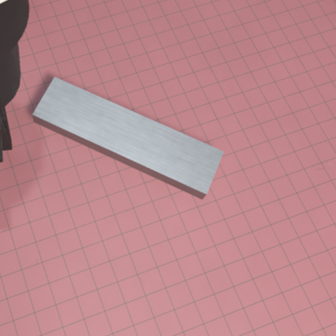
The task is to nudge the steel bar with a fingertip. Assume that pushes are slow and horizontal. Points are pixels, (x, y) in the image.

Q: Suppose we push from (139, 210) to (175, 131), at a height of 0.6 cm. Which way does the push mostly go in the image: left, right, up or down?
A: up

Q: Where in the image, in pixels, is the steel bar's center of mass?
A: (126, 136)

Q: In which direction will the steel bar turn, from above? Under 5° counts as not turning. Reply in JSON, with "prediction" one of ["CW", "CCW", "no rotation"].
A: {"prediction": "CCW"}
